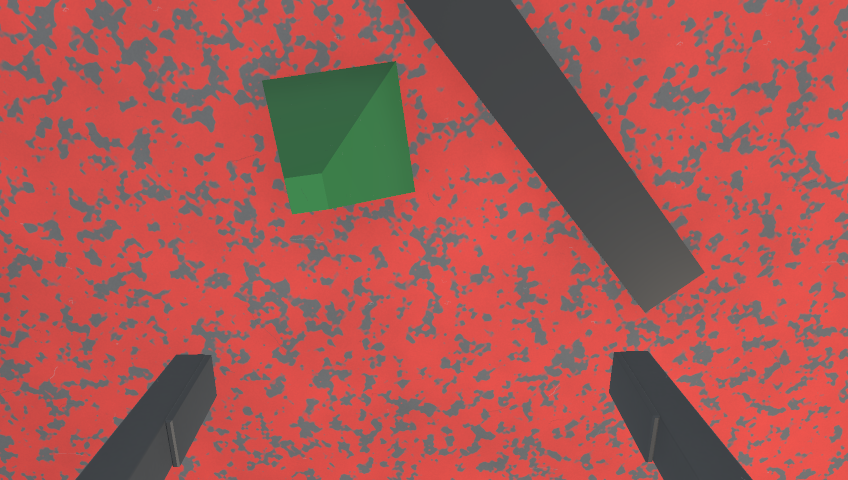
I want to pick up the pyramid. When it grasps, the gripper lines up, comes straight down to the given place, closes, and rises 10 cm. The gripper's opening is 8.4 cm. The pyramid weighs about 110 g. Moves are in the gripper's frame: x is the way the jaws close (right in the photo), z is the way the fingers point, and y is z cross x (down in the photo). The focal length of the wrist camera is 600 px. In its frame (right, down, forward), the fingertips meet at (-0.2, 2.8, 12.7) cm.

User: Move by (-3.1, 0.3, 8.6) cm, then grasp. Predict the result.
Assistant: The fingers miss it, and close on air.

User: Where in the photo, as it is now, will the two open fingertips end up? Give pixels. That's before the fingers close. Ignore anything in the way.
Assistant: (202, 245) and (444, 244)
